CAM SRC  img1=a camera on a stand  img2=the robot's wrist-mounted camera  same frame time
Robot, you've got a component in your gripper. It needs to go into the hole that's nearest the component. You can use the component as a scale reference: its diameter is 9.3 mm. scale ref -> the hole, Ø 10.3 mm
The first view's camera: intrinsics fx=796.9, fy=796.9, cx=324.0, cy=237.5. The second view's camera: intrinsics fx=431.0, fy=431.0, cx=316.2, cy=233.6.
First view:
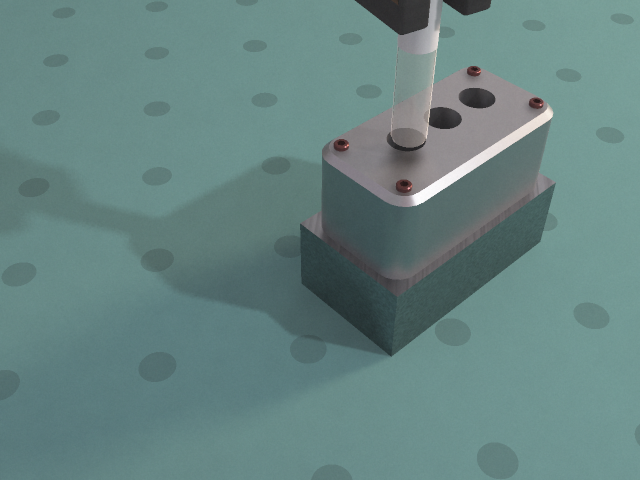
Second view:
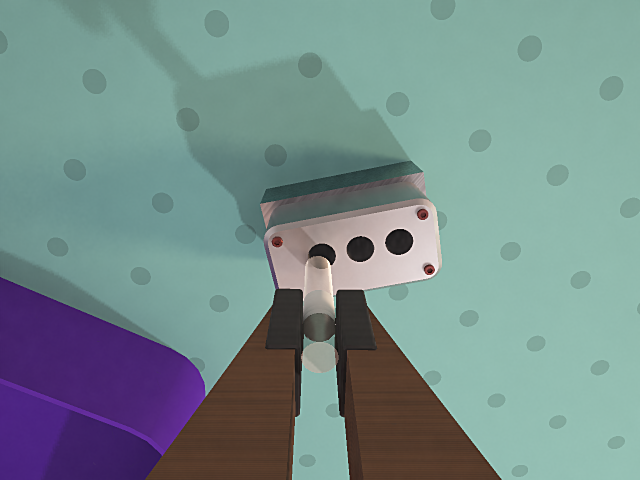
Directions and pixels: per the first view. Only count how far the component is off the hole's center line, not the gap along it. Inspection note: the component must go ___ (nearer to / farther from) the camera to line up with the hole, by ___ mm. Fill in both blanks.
Farther from, 3.1 mm
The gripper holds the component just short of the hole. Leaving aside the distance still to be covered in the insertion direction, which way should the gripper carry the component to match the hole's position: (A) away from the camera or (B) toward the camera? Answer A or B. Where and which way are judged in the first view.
A
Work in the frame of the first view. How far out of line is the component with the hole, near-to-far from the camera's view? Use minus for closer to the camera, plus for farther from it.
-3.1 mm
